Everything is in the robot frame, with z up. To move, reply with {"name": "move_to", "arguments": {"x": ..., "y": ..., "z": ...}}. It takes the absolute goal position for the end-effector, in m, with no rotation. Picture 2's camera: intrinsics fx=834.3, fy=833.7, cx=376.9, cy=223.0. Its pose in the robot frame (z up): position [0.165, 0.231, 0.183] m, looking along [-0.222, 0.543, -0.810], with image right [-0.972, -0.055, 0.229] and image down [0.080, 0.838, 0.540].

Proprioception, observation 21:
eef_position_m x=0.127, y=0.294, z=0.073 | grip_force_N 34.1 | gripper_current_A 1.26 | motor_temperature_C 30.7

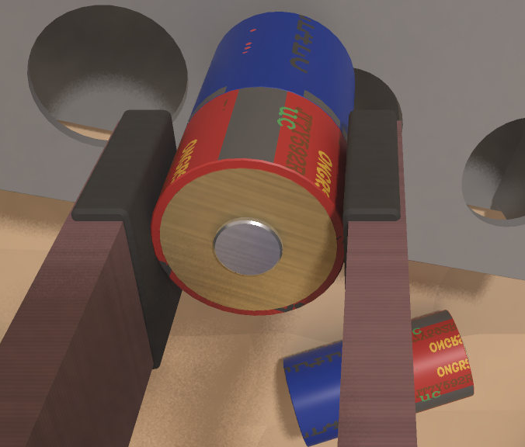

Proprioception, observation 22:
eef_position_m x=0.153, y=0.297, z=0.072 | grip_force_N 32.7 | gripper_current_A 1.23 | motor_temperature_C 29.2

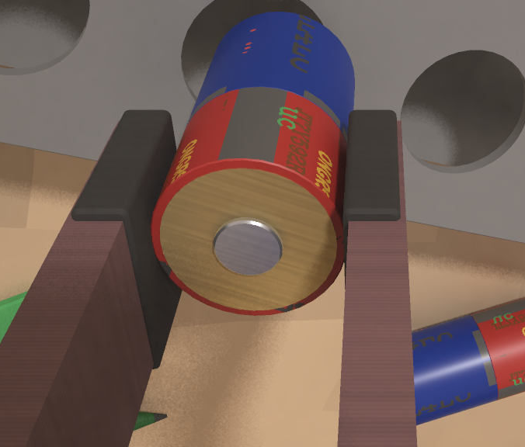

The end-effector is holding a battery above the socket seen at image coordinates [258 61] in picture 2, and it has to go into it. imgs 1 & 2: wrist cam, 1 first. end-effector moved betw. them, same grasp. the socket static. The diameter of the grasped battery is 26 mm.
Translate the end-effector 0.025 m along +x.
{"name": "move_to", "arguments": {"x": 0.178, "y": 0.297, "z": 0.072}}
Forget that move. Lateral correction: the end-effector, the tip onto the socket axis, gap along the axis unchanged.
{"name": "move_to", "arguments": {"x": 0.157, "y": 0.296, "z": 0.072}}
